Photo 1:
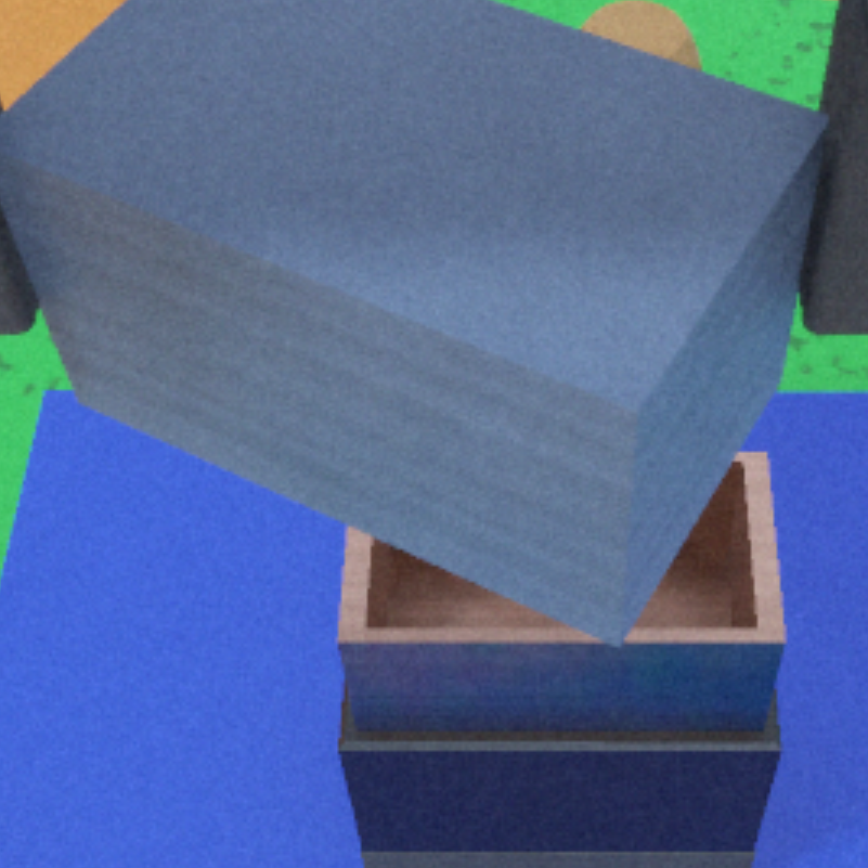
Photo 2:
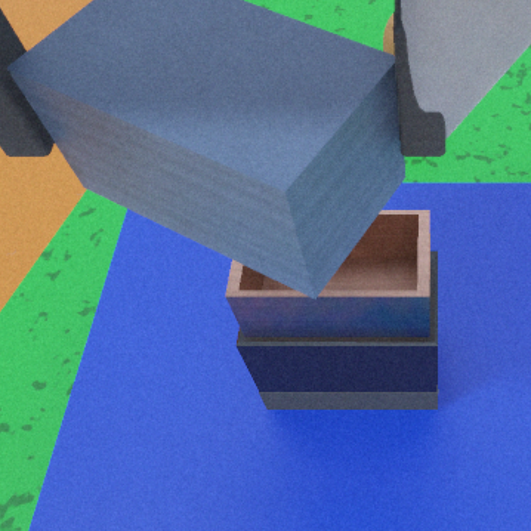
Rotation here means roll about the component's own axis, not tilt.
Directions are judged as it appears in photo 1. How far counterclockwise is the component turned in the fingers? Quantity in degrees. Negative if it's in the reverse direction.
-28
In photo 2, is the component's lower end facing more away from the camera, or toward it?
away
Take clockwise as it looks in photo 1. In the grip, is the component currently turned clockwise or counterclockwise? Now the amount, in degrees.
clockwise, 28 degrees
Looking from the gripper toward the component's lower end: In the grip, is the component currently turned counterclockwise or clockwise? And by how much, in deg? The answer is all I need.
clockwise, 28 degrees
